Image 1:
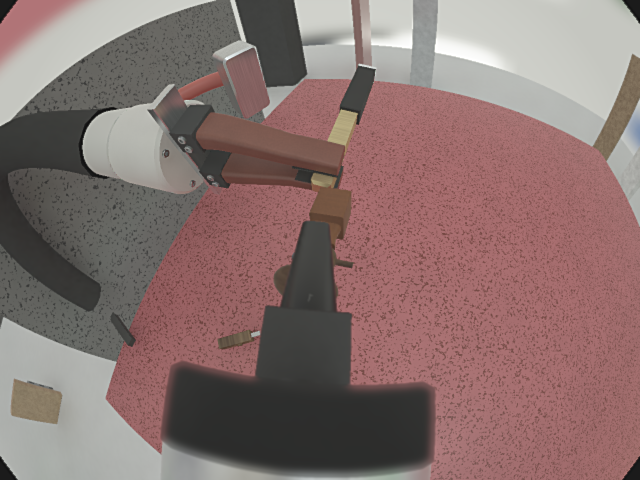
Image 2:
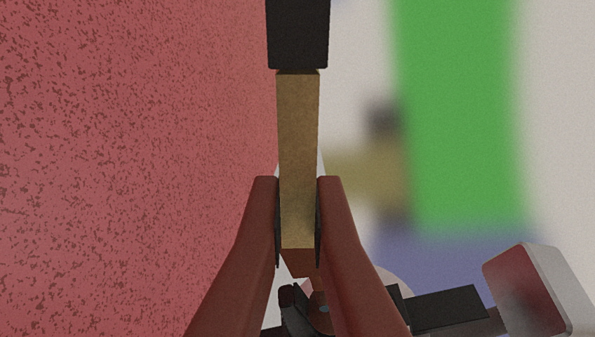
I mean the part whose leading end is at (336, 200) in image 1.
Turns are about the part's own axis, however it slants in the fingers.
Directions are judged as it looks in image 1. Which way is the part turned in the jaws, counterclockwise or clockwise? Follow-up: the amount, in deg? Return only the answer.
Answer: counterclockwise, 9°
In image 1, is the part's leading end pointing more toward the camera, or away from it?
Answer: away
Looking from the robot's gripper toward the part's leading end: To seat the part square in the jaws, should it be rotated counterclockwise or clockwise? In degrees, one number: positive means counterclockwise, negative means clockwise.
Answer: -9
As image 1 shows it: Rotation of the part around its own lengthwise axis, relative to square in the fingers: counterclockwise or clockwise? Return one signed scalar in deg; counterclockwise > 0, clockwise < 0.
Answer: 9
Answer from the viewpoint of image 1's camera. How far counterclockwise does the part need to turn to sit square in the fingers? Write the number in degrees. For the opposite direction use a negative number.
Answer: -9
